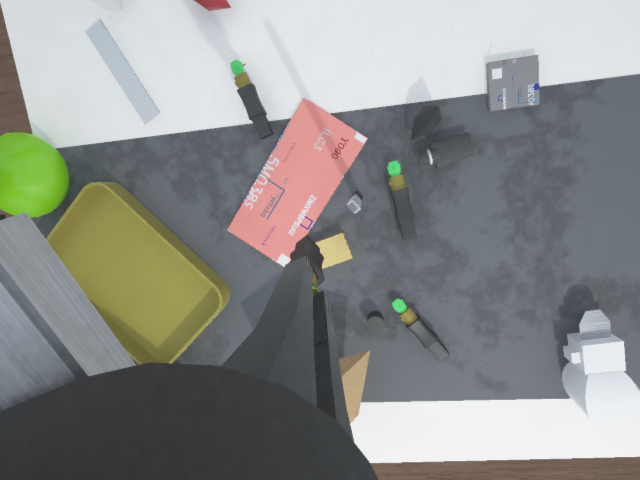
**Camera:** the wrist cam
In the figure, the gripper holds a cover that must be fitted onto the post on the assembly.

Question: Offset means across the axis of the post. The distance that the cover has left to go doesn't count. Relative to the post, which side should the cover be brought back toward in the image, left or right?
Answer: Right

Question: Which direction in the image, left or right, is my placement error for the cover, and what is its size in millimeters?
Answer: Left, 24.7 mm

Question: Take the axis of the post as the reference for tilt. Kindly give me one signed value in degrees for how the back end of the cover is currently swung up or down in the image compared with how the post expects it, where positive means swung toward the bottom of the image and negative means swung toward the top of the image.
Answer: +9°

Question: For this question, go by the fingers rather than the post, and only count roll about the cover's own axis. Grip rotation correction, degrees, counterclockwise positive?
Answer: -16°

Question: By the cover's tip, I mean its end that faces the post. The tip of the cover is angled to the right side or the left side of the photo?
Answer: It is angled to the left side.

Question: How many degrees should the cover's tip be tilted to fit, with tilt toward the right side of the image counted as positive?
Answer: 7°

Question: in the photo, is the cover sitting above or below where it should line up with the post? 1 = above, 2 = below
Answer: 2

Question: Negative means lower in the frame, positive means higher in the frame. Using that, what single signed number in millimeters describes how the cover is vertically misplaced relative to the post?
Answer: -21.7 mm
